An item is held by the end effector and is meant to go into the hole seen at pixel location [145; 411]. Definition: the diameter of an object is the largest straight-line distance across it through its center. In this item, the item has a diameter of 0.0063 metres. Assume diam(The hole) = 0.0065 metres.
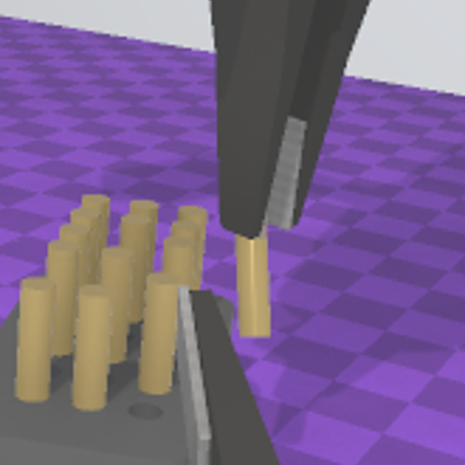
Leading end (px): (255, 336)
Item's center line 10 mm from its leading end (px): (253, 286)
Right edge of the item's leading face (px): (271, 335)
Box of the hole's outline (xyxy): [127, 403, 163, 419]
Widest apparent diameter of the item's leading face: 32 px
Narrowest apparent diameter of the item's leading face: 1 px
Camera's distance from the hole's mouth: 24.6 cm
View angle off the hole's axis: 63 degrees
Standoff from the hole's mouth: 6 mm
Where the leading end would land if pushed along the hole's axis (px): (252, 363)
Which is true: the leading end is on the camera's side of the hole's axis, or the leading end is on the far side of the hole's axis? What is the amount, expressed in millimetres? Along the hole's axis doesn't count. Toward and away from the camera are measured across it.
27 mm to the far side
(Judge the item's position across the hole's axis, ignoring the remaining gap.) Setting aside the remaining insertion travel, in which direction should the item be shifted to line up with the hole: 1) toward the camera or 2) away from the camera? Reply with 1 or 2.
1
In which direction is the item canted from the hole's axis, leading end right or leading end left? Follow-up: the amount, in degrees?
8 degrees right
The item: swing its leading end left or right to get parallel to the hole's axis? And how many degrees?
8 degrees left
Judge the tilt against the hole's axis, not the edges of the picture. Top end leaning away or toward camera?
away
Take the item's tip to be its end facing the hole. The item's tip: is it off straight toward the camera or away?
Toward, by 21°.
